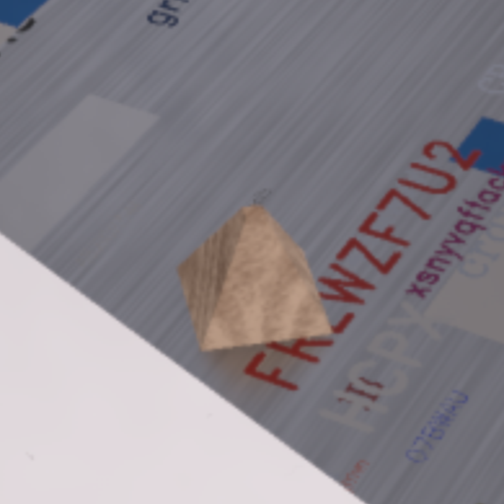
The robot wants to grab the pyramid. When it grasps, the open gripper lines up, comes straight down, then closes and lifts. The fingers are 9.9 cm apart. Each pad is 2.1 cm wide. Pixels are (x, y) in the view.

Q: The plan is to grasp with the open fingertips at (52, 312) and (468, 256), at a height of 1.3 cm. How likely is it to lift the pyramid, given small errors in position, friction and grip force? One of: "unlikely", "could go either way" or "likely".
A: could go either way
